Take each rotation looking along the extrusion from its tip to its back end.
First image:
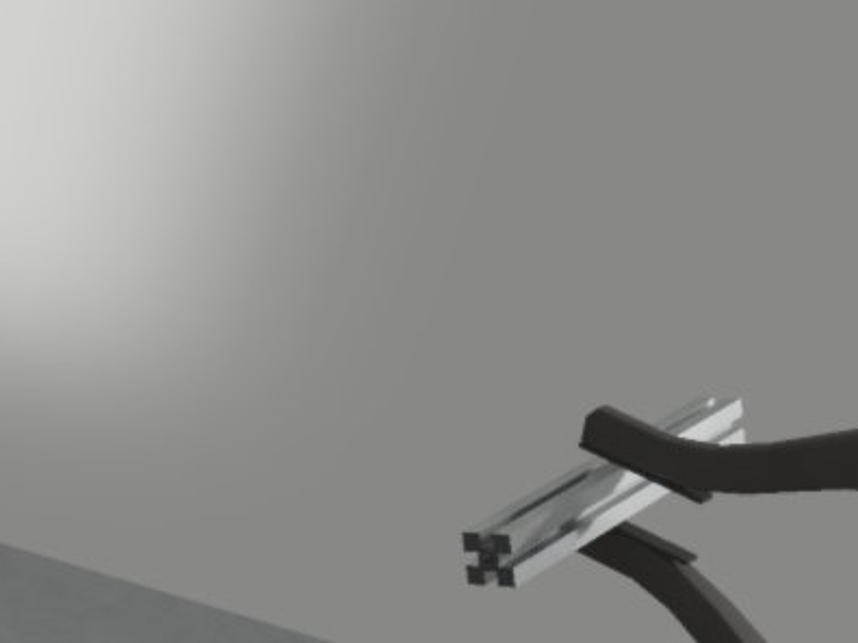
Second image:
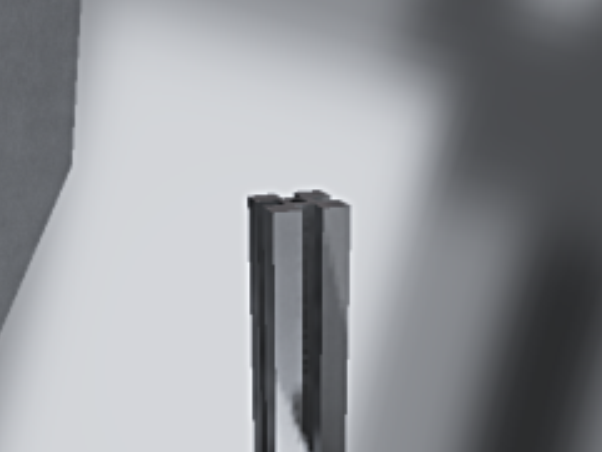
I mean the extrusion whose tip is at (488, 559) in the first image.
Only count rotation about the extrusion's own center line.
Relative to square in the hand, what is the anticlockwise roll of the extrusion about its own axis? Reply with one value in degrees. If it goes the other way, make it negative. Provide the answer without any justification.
20
